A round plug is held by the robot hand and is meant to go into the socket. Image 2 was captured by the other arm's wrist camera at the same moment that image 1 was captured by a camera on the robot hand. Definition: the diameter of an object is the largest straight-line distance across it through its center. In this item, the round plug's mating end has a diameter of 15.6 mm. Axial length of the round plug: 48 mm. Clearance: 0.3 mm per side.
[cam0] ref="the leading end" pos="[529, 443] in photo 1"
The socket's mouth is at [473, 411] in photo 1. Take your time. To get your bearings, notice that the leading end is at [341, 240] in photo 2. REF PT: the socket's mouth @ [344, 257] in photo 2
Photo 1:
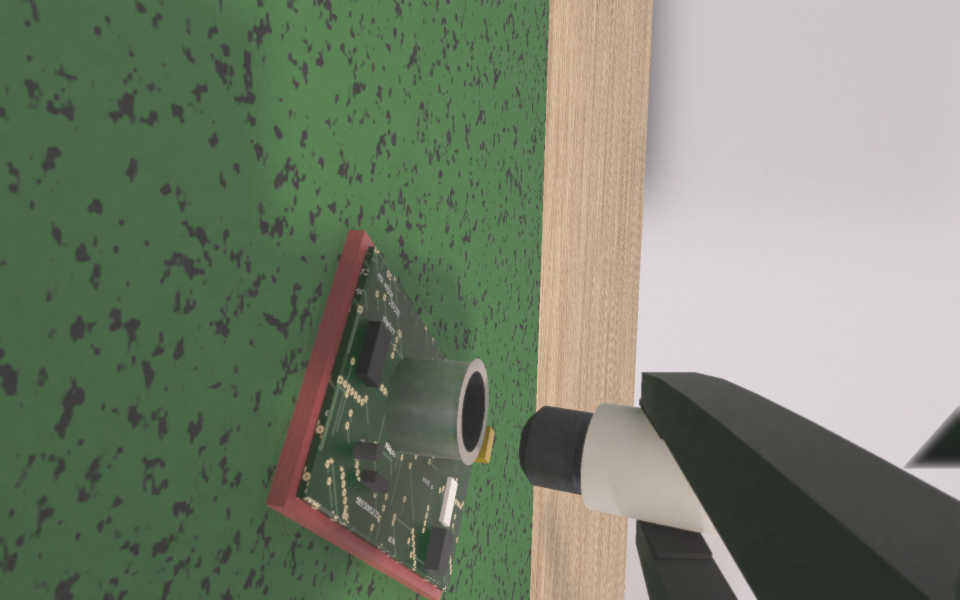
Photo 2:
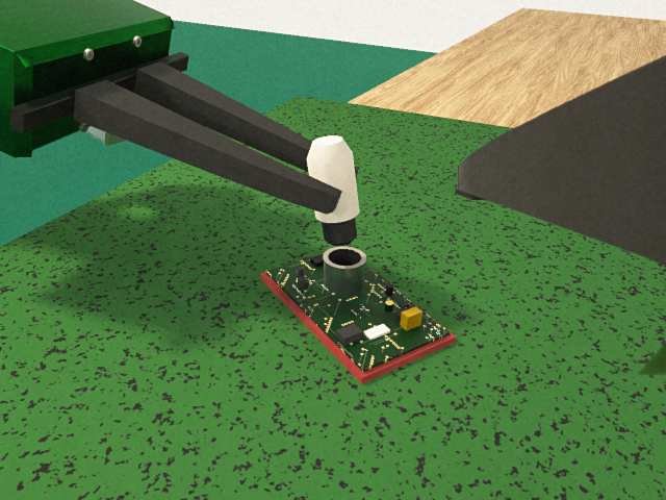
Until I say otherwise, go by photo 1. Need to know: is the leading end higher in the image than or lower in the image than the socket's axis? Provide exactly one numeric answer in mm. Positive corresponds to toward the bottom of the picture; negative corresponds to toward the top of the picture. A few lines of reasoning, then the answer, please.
Leading end at [529, 443], socket at [473, 411]
Gap along the axis ≈ 11.8 mm
Pushed straight in, it lands at [472, 437]
Its miss has a component of 26.1 px toward the bottom of the picture
Scale that way ≈ 5.05 px/mm
Offset = 26.1 / 5.05 = 5.2 mm
Answer: 5.2

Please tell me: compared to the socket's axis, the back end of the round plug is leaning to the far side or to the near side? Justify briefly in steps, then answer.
If it were straight, the round plug would be seen about 78° from end-on
It's seen about 69° from end-on
Its back end leans 78 - 69 = 9° to the near side, so its leading end points to the far side
Answer: Near side

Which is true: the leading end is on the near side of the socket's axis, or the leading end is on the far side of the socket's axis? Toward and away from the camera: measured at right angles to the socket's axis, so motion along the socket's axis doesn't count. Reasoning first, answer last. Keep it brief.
Photo 1: leading end at [529, 443], socket at [473, 411]
Photo 2: leading end at [341, 240], socket at [344, 257]
Let g be the gap along the axis, d the offset away from photo 1's camera, and s the offset downward in photo 1
s ≈ 5.2 mm
In photo 1 it looks 11.6 mm out along the axis: 0.96 g + 0.28 d = 11.6
In photo 2 it looks -2.0 mm across the axis (right is positive): 0.8 d - 0.59 s = -2.0
Solving: g = 11.7 mm, d = 1.3 mm
Answer: Far side
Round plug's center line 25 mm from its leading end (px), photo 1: [656, 465]
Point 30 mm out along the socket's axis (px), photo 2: [347, 200]
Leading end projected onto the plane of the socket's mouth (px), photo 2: [340, 262]
